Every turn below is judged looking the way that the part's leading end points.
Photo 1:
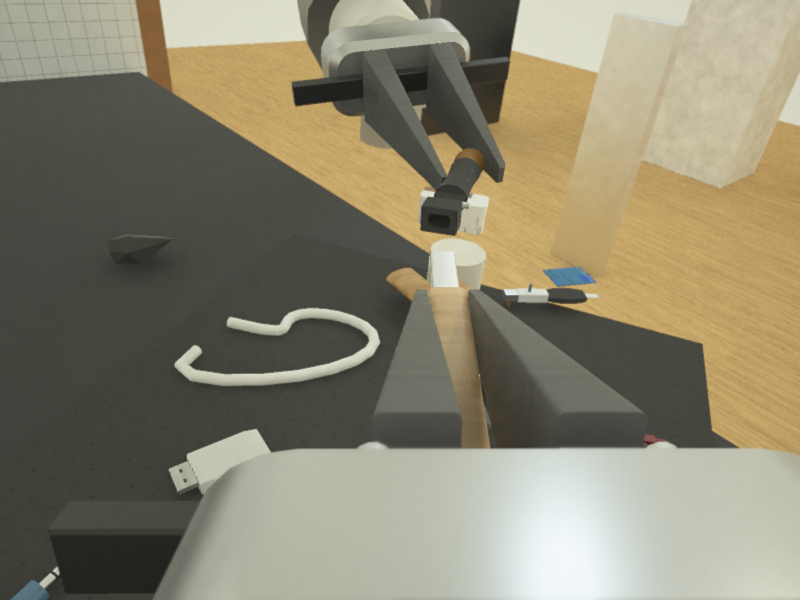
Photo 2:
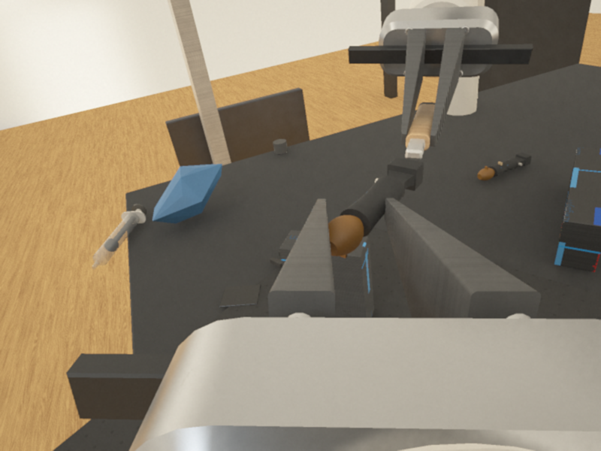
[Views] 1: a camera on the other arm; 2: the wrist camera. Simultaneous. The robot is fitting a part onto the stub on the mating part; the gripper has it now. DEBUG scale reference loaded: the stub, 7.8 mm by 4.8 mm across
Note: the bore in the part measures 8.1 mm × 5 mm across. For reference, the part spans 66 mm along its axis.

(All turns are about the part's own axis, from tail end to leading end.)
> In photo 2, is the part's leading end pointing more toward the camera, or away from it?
away
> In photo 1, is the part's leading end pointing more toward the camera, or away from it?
toward
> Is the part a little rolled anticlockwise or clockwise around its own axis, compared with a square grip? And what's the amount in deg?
anticlockwise, 4°
